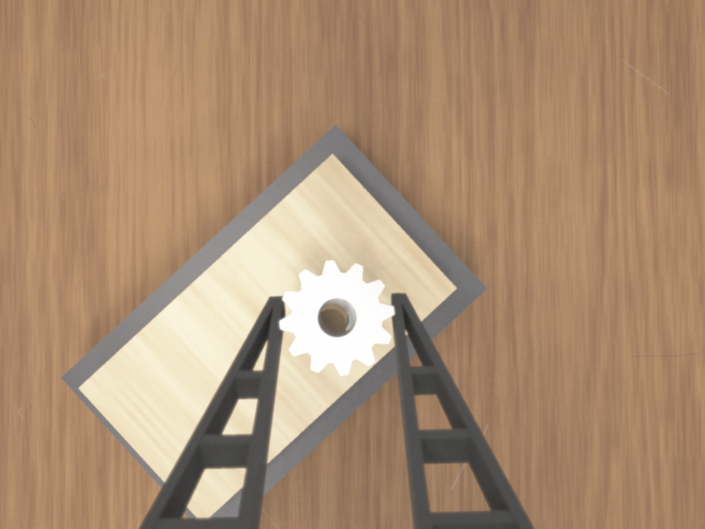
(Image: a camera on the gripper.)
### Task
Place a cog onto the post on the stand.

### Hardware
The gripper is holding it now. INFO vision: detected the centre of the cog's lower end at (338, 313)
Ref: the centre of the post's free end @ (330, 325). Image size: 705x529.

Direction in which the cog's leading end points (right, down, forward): [0.01, 0.02, 1.00]
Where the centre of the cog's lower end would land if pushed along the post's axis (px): (339, 313)

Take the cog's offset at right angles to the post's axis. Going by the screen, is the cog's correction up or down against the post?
The correction is down on the screen.

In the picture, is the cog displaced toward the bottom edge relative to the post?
No

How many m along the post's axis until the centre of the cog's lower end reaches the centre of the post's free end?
Can't tell exactly from nearly end-on: roughly 0.0000 to 0.0070 m. A look from the side would settle it.

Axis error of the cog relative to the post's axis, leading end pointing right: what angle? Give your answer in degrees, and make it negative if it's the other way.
0
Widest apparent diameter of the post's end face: 33 px
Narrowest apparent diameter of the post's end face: 32 px
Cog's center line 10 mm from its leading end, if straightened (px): (337, 317)
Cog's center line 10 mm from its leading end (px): (337, 316)
